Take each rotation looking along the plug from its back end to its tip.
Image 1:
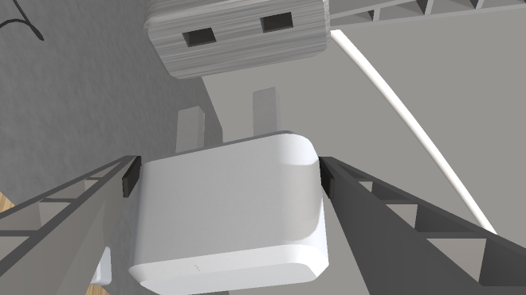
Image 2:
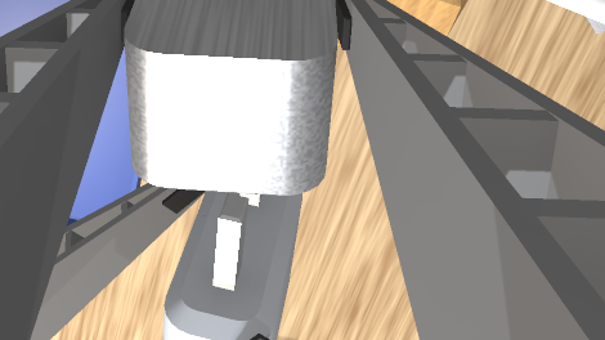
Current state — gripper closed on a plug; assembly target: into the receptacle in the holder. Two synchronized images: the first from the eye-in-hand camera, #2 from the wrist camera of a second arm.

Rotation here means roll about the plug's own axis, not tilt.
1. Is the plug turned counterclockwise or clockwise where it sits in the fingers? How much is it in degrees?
22.1° counterclockwise
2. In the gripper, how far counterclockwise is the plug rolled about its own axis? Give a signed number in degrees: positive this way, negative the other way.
+22.1
